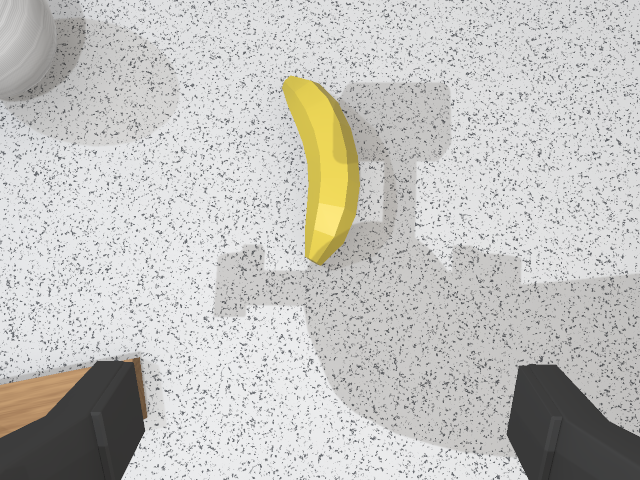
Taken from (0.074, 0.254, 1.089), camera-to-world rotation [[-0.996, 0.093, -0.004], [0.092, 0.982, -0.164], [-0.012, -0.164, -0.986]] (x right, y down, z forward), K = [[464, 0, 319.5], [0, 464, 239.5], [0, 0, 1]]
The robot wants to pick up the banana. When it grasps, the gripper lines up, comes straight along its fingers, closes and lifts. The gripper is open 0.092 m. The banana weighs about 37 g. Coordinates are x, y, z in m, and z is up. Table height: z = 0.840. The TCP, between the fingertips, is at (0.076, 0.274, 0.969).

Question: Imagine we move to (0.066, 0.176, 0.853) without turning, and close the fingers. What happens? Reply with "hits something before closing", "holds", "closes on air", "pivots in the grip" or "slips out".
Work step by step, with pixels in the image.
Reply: Open fingertips: (239, 165) and (413, 166)
Their height above the table: 0.013 m
Way in: clear.
The fingers overlap it by 0.017 m from their tips.
Width at the pads: 0.026 m
Once gripped, the pads press on it head-on.
Weight: about 37 g
Center of mass: (325, 161)
The pads can hold that.
Answer: holds
